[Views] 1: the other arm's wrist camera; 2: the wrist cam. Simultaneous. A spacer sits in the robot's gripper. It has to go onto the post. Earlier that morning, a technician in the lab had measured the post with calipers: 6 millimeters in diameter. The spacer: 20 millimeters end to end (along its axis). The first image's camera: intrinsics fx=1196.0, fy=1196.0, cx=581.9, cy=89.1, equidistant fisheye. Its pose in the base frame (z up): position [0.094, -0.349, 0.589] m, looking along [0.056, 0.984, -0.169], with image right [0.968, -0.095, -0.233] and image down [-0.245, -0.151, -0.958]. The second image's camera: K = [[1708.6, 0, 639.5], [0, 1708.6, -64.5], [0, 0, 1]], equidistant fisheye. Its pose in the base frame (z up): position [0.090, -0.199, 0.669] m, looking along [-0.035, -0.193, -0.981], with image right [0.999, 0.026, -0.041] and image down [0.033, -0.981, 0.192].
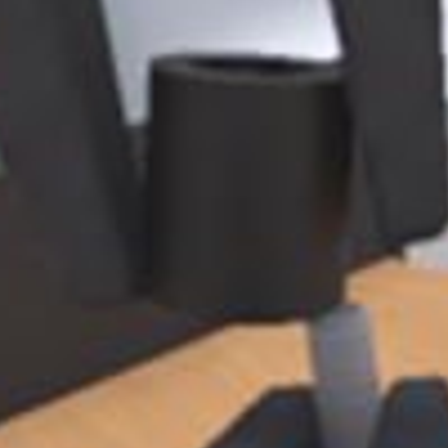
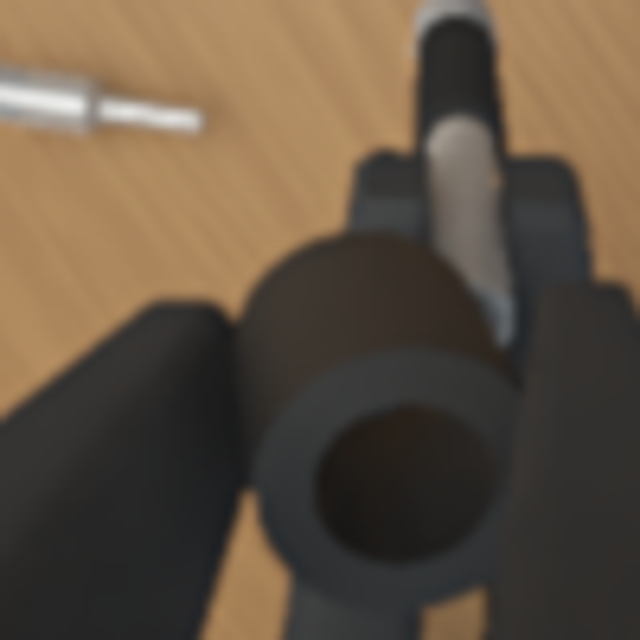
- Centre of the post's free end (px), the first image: [336, 309]
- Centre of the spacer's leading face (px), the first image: [245, 293]
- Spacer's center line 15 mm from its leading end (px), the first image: [250, 125]
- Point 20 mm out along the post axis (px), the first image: [308, 86]
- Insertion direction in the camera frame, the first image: [0.08, 0.98, 0.16]
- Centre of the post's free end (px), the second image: [470, 324]
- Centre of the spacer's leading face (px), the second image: [359, 348]
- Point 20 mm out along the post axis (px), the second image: [479, 460]
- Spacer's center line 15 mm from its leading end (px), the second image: [391, 446]
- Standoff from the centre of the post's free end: 2.4 mm
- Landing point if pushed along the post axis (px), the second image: [360, 333]
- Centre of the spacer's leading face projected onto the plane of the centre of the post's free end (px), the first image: [249, 319]
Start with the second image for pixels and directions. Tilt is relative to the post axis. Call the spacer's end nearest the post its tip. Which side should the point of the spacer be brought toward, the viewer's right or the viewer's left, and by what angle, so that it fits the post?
The viewer's right, 10°
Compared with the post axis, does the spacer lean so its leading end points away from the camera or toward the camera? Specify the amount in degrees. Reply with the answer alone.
Away, 1°
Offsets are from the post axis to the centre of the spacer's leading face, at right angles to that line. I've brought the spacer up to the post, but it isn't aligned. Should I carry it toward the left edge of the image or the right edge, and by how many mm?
The right edge, 7.8 mm
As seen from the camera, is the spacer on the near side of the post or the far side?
far
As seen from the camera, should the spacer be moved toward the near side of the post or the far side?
near
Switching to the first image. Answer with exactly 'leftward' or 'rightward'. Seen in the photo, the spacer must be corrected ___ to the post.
rightward
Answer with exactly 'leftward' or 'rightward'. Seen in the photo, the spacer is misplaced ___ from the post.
leftward
